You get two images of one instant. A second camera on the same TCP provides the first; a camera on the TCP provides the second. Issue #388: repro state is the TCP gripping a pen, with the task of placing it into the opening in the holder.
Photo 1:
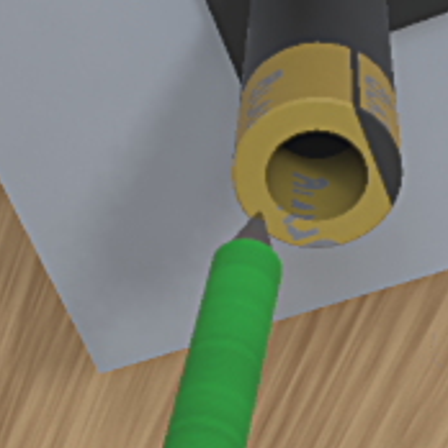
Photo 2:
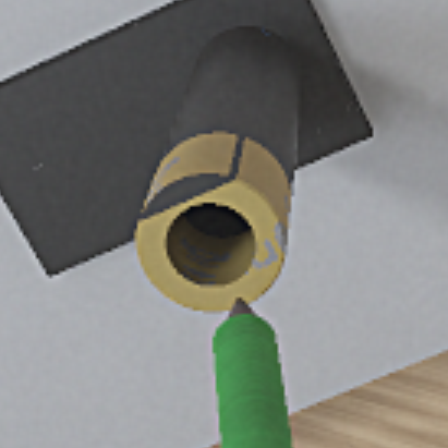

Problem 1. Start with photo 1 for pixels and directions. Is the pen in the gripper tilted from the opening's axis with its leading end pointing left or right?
right
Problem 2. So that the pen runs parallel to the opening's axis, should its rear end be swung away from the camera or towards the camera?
towards
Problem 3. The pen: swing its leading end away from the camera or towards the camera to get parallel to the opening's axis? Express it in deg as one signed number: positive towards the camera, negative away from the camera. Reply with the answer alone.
-7
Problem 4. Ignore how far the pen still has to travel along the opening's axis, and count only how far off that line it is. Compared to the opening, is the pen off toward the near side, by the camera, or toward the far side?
Toward the far side, 4 mm.
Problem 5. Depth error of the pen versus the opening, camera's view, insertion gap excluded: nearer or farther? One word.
farther
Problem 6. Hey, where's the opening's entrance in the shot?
(316, 176)
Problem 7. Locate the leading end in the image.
(259, 214)
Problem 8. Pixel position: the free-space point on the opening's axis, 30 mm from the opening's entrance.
(315, 310)
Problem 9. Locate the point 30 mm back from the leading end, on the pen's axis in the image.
(219, 382)
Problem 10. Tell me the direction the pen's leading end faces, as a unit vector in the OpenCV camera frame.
[0.21, -0.61, 0.76]
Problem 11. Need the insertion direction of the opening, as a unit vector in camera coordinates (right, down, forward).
[0.12, -0.52, 0.85]
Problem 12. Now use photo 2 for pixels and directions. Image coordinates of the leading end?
(239, 299)
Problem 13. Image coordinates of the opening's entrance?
(210, 245)
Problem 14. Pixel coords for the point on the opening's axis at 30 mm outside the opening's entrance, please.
(186, 350)
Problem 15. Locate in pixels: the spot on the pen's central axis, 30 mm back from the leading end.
(255, 434)
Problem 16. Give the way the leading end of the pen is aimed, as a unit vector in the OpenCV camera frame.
[-0.13, -0.46, 0.88]
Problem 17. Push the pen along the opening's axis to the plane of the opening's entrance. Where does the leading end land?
(241, 289)
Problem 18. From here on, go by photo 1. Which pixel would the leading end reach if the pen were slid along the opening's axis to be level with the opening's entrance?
(260, 201)
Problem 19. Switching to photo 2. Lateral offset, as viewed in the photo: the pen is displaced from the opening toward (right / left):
Right
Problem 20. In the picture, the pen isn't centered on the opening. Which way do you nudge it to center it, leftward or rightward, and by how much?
Leftward, 5 mm
